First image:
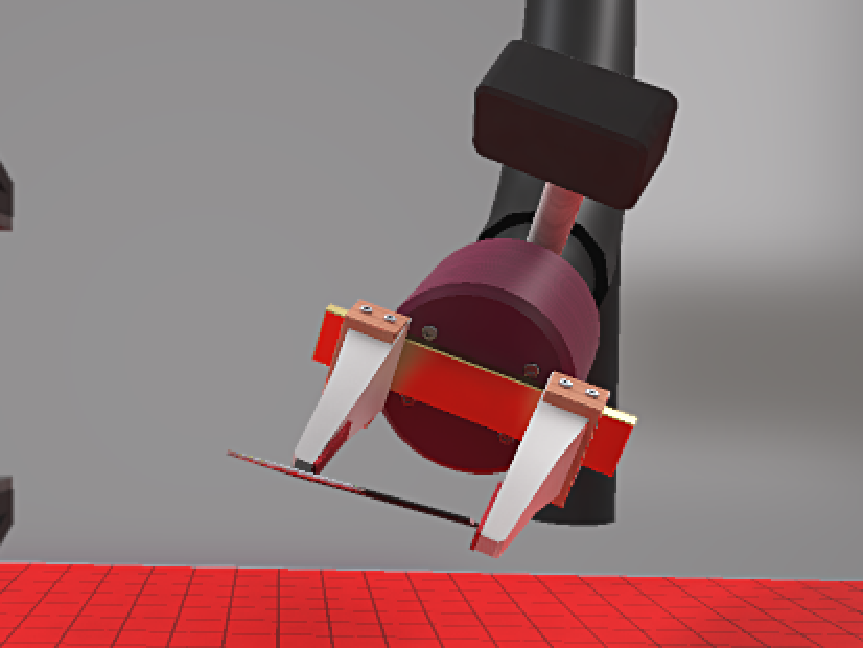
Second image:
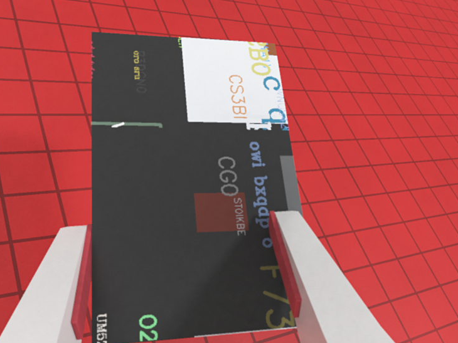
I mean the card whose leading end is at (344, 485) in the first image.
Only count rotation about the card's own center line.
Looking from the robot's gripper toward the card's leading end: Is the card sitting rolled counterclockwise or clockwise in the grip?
Clockwise
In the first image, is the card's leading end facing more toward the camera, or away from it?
Toward
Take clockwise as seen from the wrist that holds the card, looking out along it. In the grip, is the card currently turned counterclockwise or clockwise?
Clockwise
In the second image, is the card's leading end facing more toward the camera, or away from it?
Away
